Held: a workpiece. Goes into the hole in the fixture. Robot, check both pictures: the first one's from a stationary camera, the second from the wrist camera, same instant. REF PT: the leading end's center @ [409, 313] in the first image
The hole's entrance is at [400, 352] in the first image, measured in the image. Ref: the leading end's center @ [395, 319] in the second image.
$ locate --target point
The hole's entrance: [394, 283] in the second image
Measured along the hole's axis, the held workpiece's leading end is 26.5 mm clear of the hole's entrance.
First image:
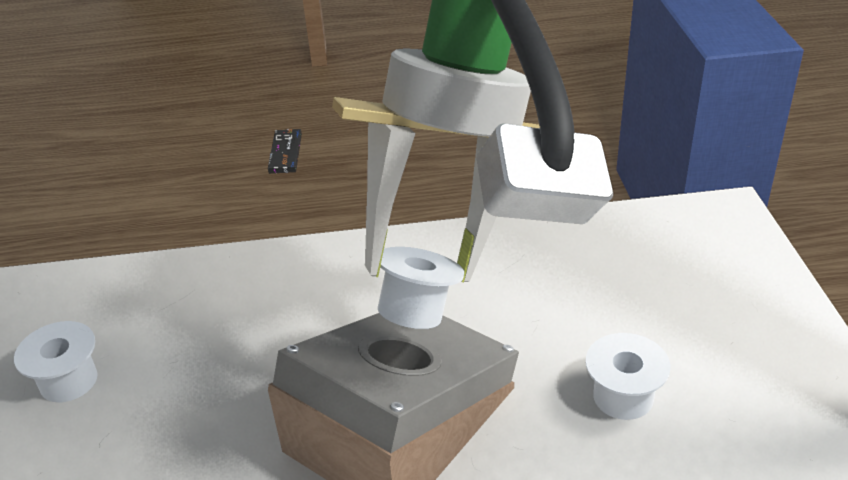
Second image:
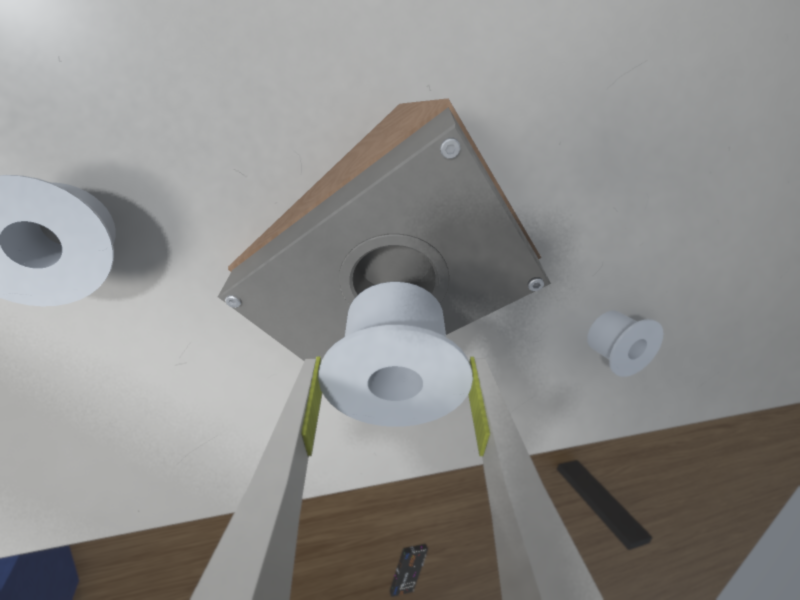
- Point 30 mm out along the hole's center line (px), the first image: [410, 306]
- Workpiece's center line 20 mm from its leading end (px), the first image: [416, 281]
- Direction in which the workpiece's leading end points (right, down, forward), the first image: [-0.20, 0.92, 0.33]
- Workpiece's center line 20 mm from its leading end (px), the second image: [395, 358]
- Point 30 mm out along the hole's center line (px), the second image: [394, 330]
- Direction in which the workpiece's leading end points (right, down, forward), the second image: [0.01, -0.64, 0.77]
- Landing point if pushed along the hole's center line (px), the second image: [395, 278]
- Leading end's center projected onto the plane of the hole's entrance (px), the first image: [400, 354]
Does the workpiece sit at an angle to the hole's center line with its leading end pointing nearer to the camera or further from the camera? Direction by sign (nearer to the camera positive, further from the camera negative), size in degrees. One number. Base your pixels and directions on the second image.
0
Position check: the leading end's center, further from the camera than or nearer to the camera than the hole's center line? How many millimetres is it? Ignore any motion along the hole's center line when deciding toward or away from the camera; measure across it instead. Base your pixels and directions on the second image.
2.4 mm nearer
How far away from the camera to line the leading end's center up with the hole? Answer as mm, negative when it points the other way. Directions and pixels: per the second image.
2.4
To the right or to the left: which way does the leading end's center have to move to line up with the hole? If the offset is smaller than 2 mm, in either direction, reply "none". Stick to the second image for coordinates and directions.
none
